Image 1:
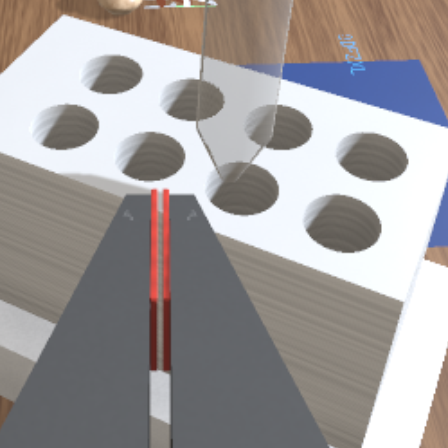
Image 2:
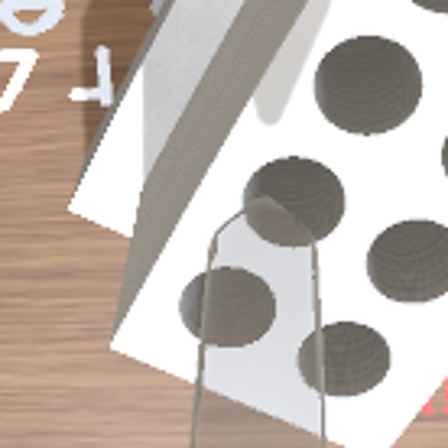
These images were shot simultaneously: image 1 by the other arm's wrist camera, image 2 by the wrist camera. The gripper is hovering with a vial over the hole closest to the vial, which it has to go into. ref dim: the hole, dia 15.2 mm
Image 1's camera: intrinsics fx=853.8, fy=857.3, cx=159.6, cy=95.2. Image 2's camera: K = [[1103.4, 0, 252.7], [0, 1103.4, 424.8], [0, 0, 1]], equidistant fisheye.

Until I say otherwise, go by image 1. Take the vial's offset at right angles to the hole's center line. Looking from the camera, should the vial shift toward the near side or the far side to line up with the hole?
Far side

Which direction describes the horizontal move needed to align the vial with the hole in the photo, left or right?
Right

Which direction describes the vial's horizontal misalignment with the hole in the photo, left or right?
Left

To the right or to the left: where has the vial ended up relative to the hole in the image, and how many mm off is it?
To the left, 3 mm

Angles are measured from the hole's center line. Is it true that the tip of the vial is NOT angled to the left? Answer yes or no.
no

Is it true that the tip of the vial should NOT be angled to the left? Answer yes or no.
yes
